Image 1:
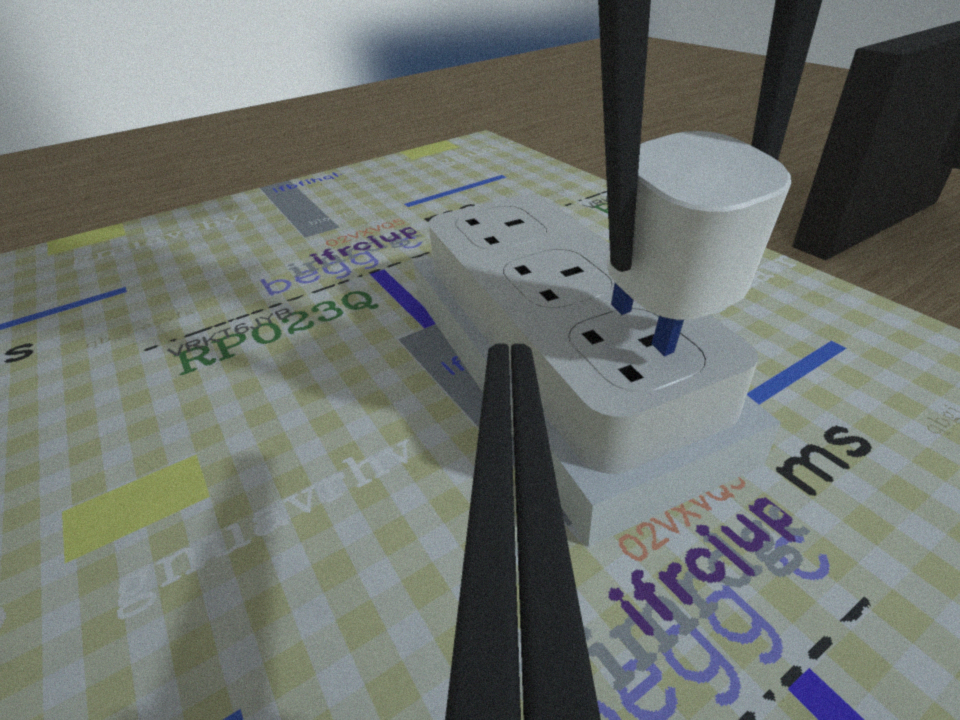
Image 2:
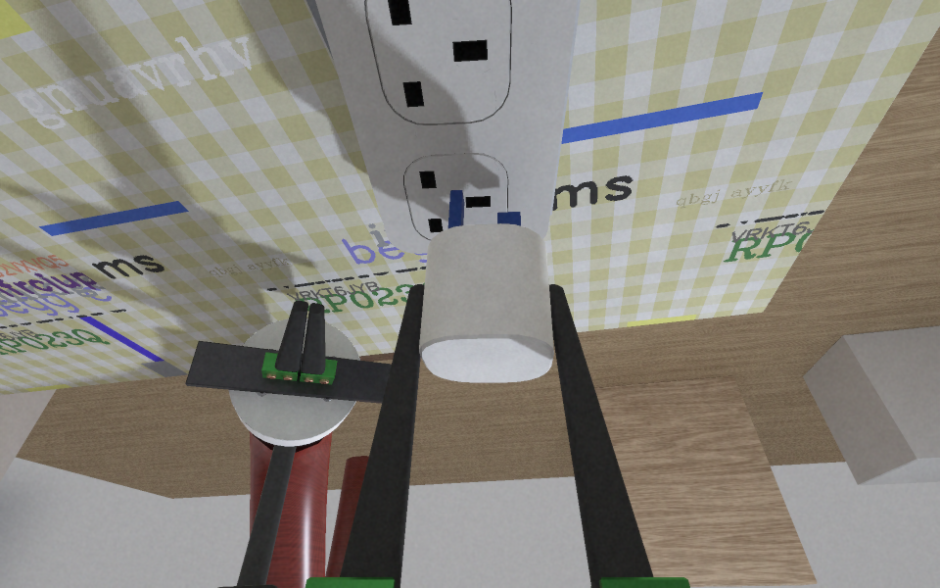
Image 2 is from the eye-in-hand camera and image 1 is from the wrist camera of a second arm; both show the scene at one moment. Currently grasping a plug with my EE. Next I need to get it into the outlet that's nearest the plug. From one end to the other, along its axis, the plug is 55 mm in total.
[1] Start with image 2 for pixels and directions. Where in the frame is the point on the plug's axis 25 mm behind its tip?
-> (487, 275)

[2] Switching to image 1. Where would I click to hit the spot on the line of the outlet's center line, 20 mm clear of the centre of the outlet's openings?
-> (641, 296)

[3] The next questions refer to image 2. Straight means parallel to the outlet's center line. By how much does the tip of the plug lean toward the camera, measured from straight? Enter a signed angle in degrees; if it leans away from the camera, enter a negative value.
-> 7°

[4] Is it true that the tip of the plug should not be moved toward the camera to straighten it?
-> Yes

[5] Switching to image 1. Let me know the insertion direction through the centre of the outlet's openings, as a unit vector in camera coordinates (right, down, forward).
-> [0.05, 0.78, 0.63]

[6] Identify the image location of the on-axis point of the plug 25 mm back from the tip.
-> (680, 258)

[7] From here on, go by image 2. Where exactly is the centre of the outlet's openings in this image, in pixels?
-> (457, 202)

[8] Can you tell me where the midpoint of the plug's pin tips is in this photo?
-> (487, 215)

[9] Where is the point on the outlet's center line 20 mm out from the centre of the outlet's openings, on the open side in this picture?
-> (457, 242)

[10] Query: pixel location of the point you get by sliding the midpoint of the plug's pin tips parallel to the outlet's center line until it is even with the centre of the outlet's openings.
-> (487, 201)

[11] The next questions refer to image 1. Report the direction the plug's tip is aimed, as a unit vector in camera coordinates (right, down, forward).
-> [0.03, 0.69, 0.72]

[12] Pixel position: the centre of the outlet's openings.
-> (634, 346)

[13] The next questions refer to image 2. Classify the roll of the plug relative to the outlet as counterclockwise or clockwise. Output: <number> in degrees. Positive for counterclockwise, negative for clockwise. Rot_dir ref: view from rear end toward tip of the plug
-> 2

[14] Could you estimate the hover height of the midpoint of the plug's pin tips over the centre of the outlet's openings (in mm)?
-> 7

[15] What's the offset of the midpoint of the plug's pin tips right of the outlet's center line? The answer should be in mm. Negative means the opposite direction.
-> 11

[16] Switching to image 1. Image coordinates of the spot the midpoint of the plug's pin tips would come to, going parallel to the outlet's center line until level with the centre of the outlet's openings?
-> (660, 336)

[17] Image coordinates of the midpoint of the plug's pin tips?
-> (663, 319)
